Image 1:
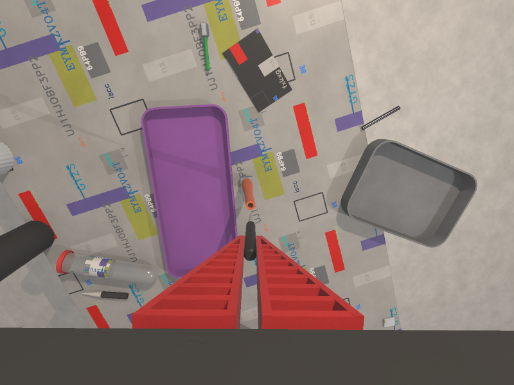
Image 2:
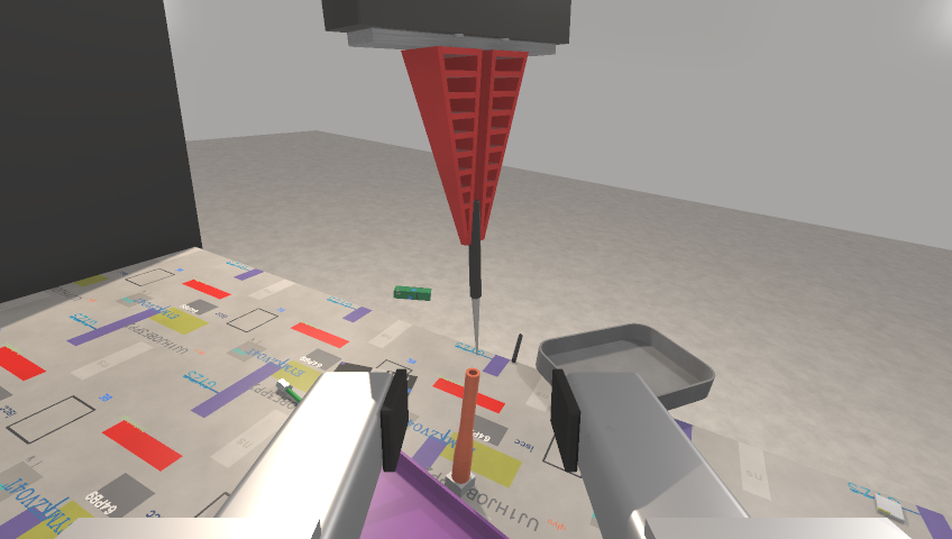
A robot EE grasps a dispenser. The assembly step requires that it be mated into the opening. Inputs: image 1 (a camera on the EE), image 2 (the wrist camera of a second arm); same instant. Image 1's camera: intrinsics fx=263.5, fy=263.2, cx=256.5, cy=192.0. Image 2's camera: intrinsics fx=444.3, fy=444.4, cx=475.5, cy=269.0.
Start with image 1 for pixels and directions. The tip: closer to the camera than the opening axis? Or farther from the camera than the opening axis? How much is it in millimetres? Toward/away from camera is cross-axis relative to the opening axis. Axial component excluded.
Farther, 2 mm
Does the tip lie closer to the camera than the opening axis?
No
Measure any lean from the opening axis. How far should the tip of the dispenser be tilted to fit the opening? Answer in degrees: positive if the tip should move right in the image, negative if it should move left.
-2°
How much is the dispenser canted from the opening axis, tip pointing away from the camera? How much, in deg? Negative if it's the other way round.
7
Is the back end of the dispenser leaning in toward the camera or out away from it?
toward
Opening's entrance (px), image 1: (250, 205)
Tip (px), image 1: (250, 212)
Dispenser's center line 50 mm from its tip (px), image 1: (250, 227)
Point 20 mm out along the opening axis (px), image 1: (251, 211)
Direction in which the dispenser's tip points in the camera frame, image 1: [-0.02, -0.16, 0.99]
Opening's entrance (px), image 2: (472, 372)
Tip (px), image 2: (477, 354)
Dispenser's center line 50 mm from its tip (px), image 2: (475, 287)
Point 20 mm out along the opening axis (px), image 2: (475, 348)
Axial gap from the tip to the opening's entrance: 16 mm
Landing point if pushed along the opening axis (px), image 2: (474, 374)
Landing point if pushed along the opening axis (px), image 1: (250, 207)
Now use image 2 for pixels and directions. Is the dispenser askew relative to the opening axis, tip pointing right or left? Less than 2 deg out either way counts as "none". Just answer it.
Right
